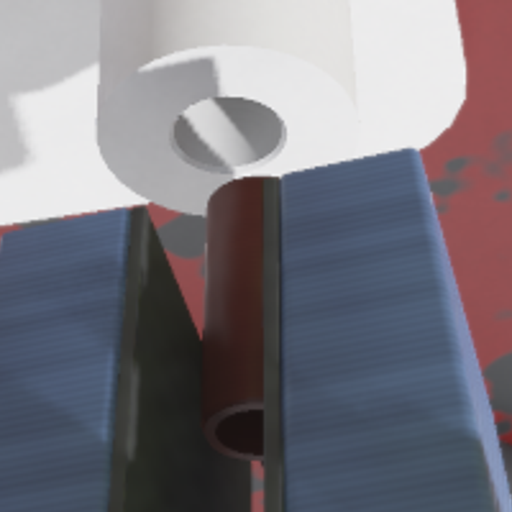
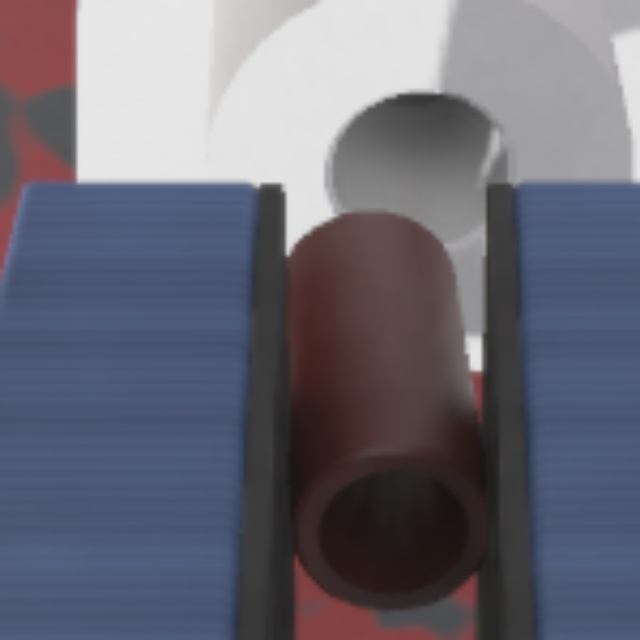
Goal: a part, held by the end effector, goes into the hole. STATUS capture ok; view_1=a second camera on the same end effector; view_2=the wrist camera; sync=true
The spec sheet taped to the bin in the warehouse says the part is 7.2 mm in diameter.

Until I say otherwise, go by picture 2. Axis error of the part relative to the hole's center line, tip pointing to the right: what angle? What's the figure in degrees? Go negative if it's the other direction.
-2

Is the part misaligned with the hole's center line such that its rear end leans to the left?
No

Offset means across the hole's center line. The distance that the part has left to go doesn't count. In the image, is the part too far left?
Yes

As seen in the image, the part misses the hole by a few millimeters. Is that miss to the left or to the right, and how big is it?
To the left, 2 mm

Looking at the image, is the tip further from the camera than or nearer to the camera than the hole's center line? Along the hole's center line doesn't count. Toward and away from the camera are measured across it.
Further

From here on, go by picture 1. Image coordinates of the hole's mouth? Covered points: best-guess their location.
(228, 136)

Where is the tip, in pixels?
(261, 209)

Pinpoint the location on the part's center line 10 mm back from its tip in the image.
(260, 335)

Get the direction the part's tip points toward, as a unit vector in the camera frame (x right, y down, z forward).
[0.01, -0.79, 0.61]

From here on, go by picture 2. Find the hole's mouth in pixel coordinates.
(420, 174)

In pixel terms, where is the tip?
(367, 288)

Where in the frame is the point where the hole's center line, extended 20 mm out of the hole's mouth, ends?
(440, 435)

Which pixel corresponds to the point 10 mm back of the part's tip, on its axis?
(382, 424)

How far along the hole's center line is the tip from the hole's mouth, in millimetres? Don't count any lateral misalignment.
8 mm

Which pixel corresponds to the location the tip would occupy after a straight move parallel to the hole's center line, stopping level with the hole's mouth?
(363, 195)

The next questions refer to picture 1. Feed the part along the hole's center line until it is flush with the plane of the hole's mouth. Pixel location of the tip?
(258, 120)
